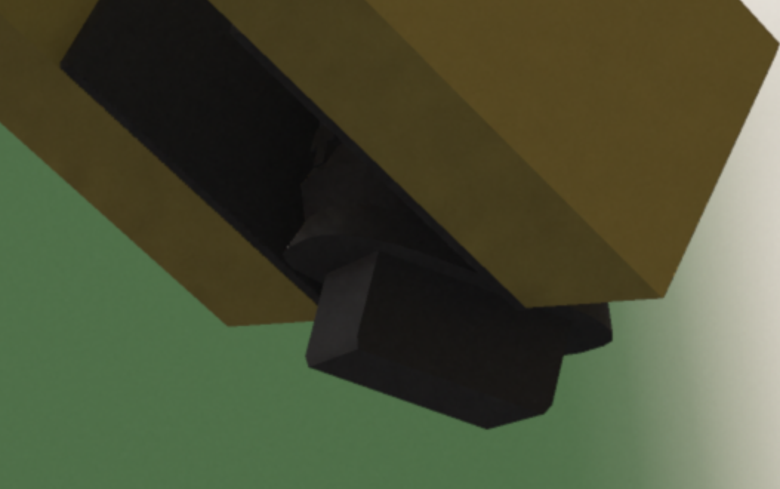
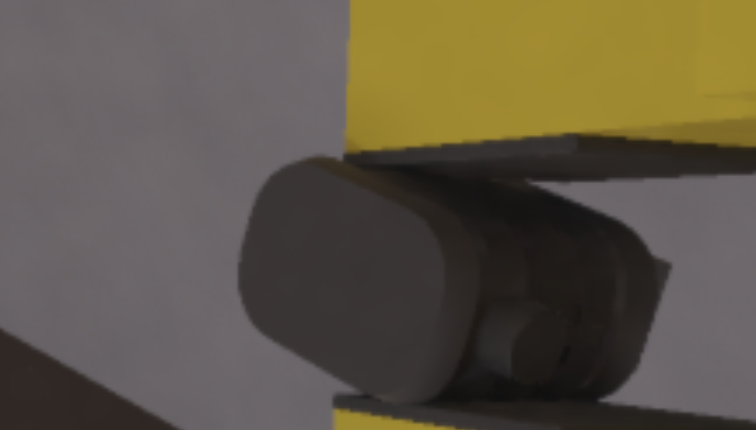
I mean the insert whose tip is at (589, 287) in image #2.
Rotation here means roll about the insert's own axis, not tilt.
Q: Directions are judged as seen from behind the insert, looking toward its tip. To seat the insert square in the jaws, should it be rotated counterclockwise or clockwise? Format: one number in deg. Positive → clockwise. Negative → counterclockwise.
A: -18.8
